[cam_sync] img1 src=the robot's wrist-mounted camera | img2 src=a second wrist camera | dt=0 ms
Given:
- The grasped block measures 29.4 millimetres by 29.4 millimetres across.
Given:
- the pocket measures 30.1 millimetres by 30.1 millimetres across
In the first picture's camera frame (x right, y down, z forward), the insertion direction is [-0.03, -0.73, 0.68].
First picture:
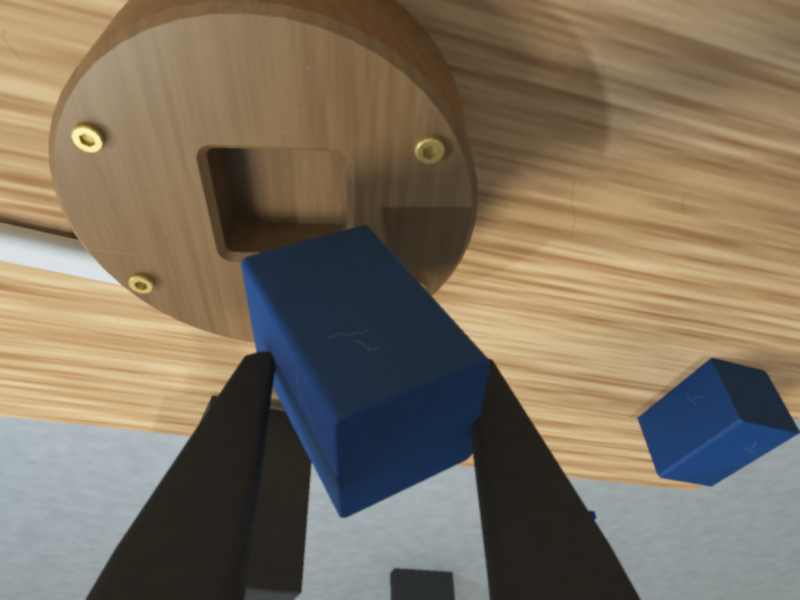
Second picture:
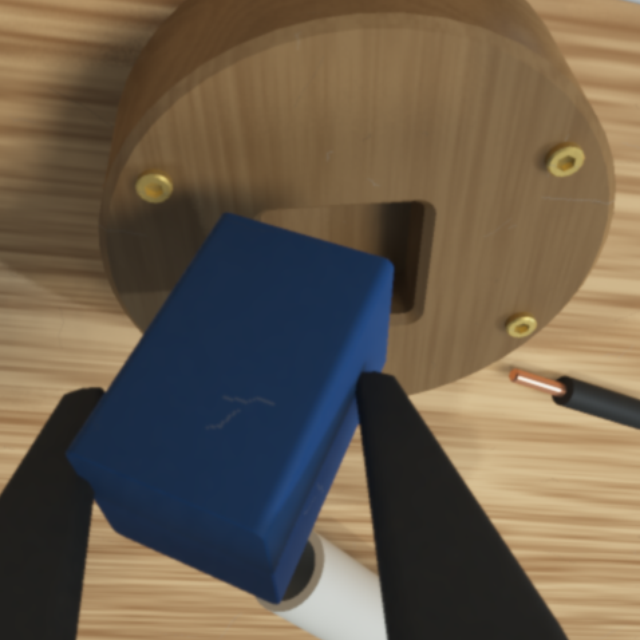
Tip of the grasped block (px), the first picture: [311, 292]
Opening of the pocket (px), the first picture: [281, 210]
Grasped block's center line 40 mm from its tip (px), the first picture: [396, 417]
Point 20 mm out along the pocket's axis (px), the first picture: [271, 270]
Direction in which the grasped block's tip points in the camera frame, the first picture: [-0.49, -0.58, 0.65]
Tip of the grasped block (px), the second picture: [307, 291]
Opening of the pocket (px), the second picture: [342, 271]
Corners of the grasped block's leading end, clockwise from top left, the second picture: [220, 208], [394, 259], [386, 365], [239, 316]
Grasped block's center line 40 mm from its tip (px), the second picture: [198, 496]
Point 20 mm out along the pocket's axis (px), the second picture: [353, 350]
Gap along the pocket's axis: 15.5 mm
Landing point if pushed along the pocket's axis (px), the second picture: [302, 230]
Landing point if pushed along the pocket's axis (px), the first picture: [316, 247]
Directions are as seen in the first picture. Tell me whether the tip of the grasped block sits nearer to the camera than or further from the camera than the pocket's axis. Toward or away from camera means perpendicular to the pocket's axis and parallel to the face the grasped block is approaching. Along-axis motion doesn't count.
Further
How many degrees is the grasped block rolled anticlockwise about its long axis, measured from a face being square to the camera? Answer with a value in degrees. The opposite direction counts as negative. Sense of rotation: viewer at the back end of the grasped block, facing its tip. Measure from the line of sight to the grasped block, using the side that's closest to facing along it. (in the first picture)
-22
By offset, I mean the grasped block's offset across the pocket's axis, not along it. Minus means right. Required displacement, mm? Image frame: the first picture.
9.3 mm
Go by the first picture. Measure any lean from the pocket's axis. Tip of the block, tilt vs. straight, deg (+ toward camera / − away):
-12°
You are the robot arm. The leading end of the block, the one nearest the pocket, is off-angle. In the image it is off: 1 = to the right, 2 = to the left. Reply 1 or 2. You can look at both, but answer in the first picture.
2
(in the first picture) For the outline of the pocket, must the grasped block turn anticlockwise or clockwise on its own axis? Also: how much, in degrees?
0 degrees
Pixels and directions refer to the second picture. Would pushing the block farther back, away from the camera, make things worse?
No
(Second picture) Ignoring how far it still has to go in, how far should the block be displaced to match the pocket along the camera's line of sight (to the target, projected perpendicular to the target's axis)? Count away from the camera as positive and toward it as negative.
+11.7 mm
